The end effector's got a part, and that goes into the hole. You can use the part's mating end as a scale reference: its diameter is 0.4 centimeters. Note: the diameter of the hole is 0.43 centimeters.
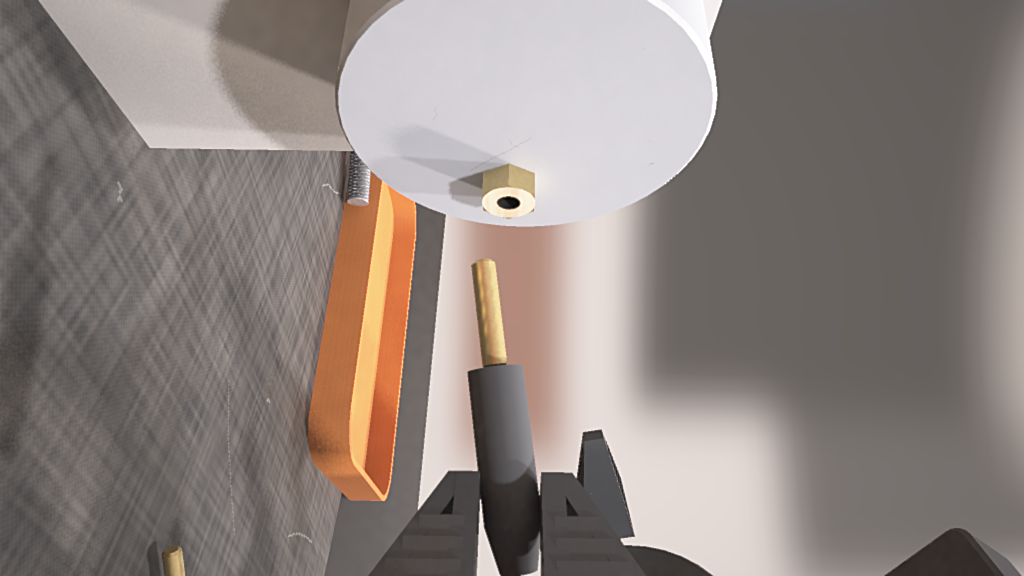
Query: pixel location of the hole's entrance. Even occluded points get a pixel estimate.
[508, 202]
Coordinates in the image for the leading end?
[482, 260]
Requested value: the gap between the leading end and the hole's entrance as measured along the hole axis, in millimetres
11.8 mm
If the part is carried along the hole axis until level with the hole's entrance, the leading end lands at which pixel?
[485, 201]
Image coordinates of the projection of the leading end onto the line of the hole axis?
[507, 262]
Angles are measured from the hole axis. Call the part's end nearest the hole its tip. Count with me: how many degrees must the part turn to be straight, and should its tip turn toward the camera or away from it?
14 degrees, away from the camera.
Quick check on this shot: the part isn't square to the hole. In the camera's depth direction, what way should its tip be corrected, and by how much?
Away from the camera, 14°
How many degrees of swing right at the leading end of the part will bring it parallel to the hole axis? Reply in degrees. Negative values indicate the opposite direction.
8
